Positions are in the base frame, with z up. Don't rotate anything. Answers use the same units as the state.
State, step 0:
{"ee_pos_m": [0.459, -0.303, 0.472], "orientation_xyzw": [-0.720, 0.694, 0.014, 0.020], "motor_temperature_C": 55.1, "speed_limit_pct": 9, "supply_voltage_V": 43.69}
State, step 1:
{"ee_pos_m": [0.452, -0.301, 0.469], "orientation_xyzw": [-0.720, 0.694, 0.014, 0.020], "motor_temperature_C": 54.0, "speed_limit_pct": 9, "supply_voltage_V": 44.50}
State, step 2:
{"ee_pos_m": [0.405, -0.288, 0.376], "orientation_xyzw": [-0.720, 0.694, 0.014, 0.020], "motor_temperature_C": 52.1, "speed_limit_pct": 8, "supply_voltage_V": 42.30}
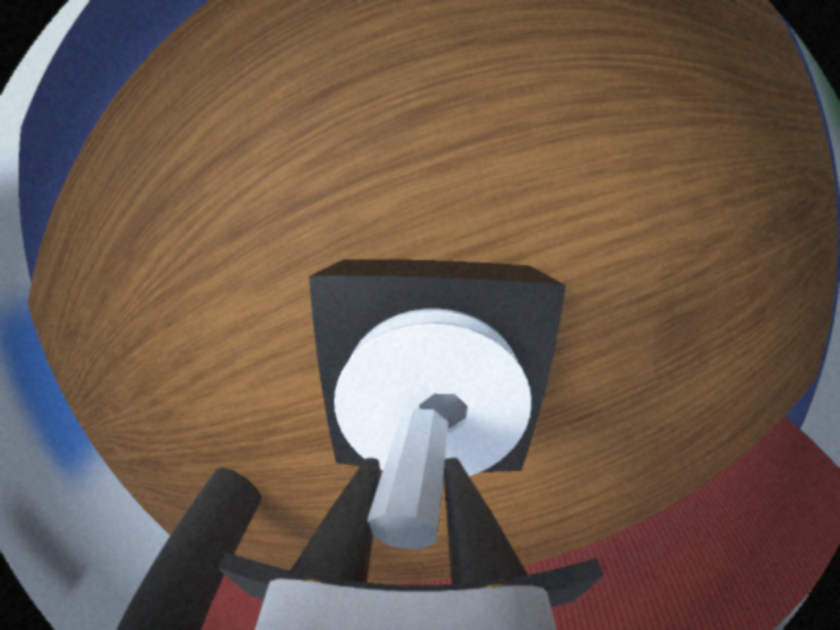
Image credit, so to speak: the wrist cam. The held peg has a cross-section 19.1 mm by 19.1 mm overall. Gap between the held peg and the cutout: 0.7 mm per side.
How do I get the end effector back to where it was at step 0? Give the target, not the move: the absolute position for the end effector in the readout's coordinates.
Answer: [0.459, -0.303, 0.472]
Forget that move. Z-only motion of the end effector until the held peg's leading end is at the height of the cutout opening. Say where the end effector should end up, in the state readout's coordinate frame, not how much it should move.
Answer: [0.405, -0.288, 0.368]
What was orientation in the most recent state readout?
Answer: [-0.720, 0.694, 0.014, 0.020]
